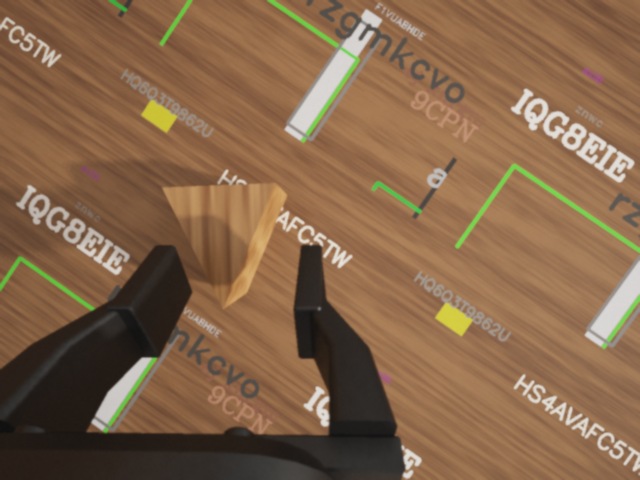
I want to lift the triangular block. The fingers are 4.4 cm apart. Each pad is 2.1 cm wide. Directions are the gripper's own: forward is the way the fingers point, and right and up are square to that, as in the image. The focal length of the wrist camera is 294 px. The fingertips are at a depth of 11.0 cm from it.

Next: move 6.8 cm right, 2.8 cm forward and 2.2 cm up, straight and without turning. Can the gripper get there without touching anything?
Yes

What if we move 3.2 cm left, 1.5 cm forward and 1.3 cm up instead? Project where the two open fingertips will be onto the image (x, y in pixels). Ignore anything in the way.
[109, 218] and [220, 217]
